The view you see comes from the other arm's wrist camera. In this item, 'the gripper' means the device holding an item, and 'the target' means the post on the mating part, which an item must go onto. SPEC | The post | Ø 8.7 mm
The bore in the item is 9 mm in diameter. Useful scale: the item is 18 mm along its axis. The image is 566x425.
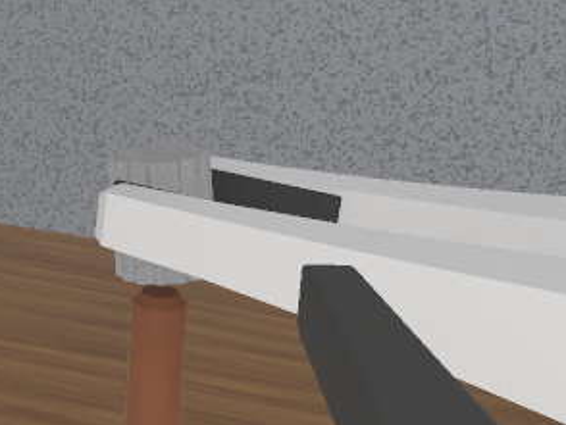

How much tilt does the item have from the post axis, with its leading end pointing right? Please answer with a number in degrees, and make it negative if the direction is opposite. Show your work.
Leading end at (166, 269)
10 mm back along its center line: (161, 206)
If it were straight, that would be at (169, 207)
The difference has a component of 7.8 px left
At about 6.61 px/mm, that's 7.8 / 6.61 = 1.2 mm
Its back end leans asin(1.2 / 10) = 7° that way, so its leading end points right
=> 7

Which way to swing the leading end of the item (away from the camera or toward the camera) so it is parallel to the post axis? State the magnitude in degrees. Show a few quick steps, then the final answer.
If it were straight, the item would be seen about 70° from end-on
It's seen about 73° from end-on
Its back end leans 73 - 70 = 3° away from the camera, so its leading end points toward the camera
=> away, 3°

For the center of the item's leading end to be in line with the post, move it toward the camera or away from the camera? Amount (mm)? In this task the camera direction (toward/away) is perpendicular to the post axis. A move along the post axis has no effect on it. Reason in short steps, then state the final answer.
Leading end at (166, 269), post at (160, 291)
Gap along the axis ≈ 2.9 mm
Pushed straight on, it lands at (164, 287)
Its miss has a component of 4.3 px away from the camera
Scale that way ≈ 2.31 px/mm
Offset = 4.3 / 2.31 = 1.9 mm
=> toward, 1.9 mm
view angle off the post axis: 69°
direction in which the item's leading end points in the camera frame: [0.08, 0.98, 0.19]
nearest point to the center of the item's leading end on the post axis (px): (161, 273)
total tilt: 7°
